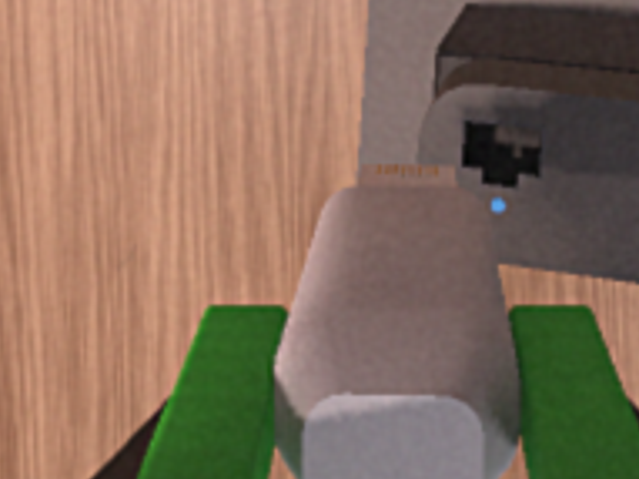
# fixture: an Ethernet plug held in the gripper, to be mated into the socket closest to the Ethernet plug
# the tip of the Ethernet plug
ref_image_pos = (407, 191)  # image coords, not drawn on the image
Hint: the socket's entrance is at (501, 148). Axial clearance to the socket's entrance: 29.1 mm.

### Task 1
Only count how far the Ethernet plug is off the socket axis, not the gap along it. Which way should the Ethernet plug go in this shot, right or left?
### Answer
It should go right.
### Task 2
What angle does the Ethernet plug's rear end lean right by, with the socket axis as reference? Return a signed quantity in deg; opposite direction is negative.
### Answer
8
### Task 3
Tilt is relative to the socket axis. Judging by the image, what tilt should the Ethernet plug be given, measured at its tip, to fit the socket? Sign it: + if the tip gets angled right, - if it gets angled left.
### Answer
8°
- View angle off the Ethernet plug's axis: 20°
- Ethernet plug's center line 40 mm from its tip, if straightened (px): (328, 369)
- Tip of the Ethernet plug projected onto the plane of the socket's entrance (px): (437, 125)
